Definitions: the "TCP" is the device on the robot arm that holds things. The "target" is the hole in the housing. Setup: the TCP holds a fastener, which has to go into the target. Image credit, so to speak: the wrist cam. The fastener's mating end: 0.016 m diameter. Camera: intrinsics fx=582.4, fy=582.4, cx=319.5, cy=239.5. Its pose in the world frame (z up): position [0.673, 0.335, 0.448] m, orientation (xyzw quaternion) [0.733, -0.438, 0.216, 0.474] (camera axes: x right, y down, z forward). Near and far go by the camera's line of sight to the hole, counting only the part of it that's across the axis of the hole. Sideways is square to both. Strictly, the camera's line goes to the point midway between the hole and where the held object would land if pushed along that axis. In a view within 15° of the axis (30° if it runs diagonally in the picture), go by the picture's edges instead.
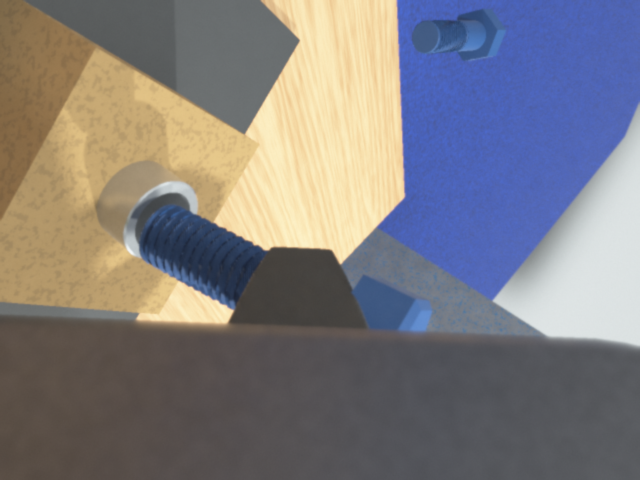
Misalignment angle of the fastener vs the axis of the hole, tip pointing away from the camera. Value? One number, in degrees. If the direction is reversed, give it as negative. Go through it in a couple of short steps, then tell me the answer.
If it were straight, the fastener would be seen about 50° from end-on
It's seen about 55° from end-on
Its back end leans 55 - 50 = 5° further from the camera, so its tip points nearer to the camera
So: -5
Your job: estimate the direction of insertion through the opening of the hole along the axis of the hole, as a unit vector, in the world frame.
[0.00, 0.00, -1.00]
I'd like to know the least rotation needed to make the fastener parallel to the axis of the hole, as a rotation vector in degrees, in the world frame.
[-6, -8, 0]
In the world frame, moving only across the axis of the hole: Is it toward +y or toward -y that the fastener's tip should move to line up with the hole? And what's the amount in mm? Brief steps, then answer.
Move toward the bottom of the picture ≈ -2.5 mm, along [-0.96, 0.28, 0.00]
Move further from the camera ≈ 4.3 mm, along [-0.28, -0.96, 0.00]
y: -2.5 × 0.28 + 4.3 × -0.96 = -4.8 mm
So: -y, 4.8 mm
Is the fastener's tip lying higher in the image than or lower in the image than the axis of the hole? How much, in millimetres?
Lower, 2.5 mm
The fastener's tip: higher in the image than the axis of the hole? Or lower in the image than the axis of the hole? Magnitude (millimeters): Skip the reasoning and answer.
Lower, 2.5 mm
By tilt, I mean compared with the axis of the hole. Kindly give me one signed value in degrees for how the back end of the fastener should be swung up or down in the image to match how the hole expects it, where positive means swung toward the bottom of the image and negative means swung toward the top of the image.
+10°
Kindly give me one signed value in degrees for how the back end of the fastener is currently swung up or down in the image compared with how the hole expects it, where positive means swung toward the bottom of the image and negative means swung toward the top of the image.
-10°
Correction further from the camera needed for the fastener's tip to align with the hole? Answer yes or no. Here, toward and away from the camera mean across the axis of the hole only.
Yes
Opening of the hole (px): (163, 221)
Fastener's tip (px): (161, 233)
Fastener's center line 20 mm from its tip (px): (227, 267)
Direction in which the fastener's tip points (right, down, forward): [-0.84, -0.39, 0.37]
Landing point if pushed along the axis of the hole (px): (147, 222)
